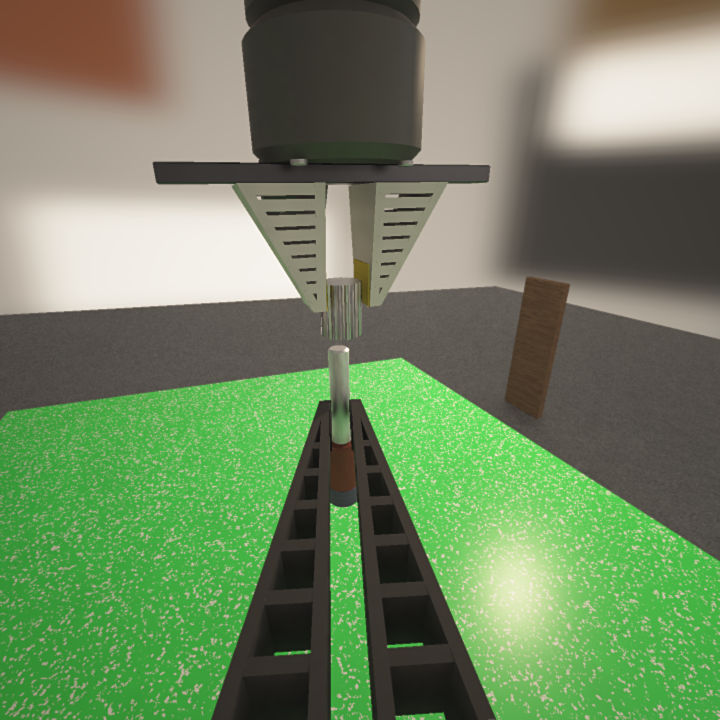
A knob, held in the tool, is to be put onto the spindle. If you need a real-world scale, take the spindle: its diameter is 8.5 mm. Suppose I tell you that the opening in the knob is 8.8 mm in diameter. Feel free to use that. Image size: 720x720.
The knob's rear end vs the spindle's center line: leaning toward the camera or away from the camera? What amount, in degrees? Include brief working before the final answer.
If it were straight, the knob would be seen about 73° from end-on
It's seen about 71° from end-on
Its rear end leans 73 - 71 = 2° toward the camera, so its leading end points away from the camera
=> toward, 2°
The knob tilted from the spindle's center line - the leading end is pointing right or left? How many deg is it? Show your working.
Leading end at x=341, y=333
20 mm back along its center line: x=340, y=283
If it were straight, that would be at x=340, y=283
The difference has a component of 0.1 px right
At about 2.62 px/mm, that's 0.1 / 2.62 = 0.0 mm
Its rear end leans asin(0.0 / 20) = 0° that way
=> 0°
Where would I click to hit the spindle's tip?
x=338, y=348
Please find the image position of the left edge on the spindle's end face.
x=329, y=348
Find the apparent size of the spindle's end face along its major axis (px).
17 px
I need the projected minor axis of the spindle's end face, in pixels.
5 px
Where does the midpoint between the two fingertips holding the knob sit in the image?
x=341, y=303
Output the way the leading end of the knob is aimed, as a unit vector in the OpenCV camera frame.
[0.02, 0.93, 0.37]
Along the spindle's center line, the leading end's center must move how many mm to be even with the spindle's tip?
5.8 mm
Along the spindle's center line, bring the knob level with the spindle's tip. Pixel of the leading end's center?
x=342, y=347
